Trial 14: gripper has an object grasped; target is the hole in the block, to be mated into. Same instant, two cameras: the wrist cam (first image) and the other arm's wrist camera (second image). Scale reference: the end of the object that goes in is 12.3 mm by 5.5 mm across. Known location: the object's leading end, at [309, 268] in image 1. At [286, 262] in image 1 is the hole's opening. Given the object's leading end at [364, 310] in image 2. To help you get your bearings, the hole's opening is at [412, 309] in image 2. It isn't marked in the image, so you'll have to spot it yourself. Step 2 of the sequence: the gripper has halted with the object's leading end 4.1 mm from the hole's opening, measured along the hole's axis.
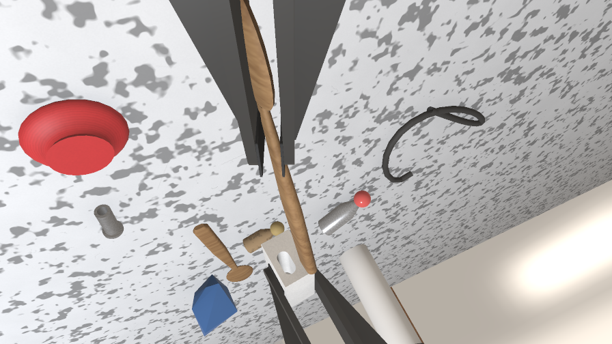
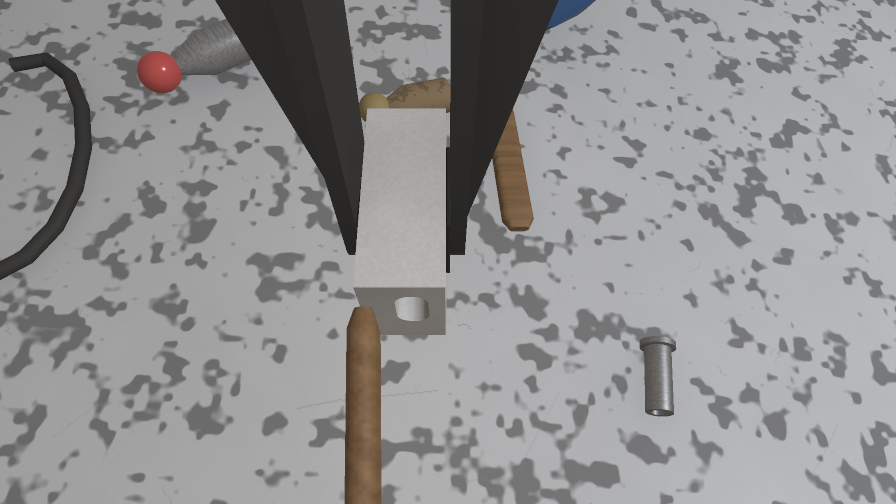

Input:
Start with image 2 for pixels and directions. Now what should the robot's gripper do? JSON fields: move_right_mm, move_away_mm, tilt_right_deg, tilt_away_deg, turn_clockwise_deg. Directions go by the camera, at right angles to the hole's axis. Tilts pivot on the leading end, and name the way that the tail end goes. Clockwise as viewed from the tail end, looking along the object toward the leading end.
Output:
{"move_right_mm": 9.5, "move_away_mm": 9.2, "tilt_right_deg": -3, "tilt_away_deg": -10, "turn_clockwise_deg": 0}
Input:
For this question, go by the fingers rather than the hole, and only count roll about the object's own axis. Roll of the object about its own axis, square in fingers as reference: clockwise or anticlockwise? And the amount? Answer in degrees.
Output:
anticlockwise, 29°
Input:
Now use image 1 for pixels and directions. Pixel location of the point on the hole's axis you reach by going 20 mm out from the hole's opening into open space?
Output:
[284, 248]
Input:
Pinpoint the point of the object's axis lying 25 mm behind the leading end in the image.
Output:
[302, 243]
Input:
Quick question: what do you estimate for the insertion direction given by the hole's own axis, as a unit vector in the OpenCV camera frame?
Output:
[0.02, 0.54, 0.84]
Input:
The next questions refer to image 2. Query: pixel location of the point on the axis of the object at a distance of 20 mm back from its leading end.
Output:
[363, 420]
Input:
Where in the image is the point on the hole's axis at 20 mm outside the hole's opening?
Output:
[409, 406]
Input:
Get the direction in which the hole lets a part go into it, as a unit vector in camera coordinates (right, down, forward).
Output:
[0.00, -0.89, 0.45]
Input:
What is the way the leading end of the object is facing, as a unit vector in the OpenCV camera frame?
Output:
[-0.04, -0.96, 0.28]
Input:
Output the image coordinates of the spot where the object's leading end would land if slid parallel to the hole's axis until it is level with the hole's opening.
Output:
[365, 290]
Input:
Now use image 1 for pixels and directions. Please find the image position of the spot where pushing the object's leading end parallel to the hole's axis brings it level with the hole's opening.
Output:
[309, 270]
